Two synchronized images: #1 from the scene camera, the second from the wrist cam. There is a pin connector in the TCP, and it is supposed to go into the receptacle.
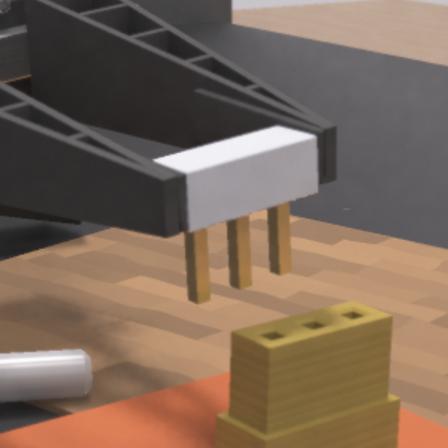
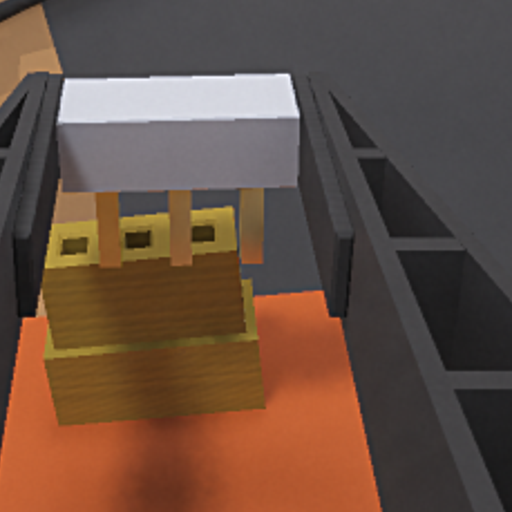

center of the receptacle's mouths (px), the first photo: [313, 323]
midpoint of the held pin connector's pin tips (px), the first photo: [240, 285]
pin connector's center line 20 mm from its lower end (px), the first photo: [236, 201]
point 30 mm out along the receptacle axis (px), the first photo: [319, 191]
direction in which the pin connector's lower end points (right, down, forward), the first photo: [0.05, 0.95, 0.30]
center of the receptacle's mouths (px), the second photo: [137, 237]
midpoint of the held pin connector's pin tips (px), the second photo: [181, 258]
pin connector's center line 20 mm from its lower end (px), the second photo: [178, 161]
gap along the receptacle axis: 0.63 cm
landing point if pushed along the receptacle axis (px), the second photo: [185, 287]
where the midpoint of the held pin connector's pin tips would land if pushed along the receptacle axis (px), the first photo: [240, 312]

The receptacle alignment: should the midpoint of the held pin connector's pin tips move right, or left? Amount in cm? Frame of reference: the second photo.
0.72 cm left

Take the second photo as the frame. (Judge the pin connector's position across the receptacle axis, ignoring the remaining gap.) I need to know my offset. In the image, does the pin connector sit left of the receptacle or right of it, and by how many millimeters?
Right of it, 7.2 mm

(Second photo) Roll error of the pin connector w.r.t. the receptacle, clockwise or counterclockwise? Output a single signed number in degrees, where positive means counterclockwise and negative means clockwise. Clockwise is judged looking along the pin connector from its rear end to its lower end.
0

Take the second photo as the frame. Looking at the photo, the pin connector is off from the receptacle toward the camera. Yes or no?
Yes

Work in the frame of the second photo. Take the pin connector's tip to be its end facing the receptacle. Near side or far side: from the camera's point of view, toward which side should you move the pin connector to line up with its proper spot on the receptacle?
Far side

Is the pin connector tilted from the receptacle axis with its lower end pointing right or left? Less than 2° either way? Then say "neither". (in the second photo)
left

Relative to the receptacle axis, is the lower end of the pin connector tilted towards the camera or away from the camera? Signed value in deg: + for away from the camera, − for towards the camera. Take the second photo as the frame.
1
